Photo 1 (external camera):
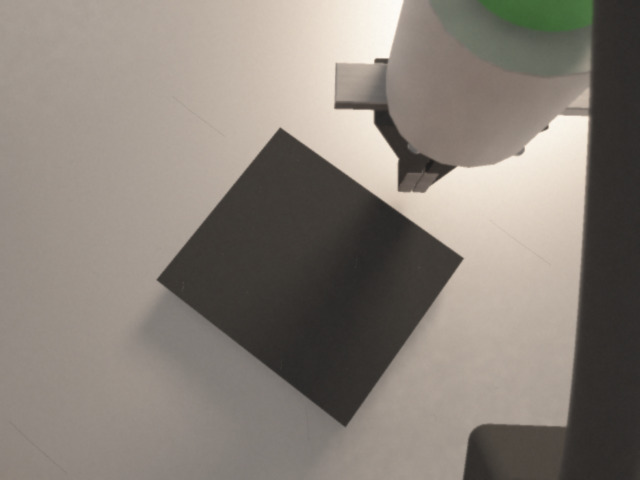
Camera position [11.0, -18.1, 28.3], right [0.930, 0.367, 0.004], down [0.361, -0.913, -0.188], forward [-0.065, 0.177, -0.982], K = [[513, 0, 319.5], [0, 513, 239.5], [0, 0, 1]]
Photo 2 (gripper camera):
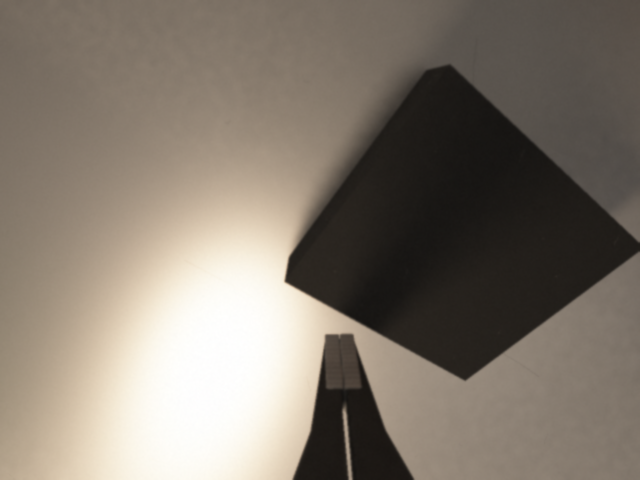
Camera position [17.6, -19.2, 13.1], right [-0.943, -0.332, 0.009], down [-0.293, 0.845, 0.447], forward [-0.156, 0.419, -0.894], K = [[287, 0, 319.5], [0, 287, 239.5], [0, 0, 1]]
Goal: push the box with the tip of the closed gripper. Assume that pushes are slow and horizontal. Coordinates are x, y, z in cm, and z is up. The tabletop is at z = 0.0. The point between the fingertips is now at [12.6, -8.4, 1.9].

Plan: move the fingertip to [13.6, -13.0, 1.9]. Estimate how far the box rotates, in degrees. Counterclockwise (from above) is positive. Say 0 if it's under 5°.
-20
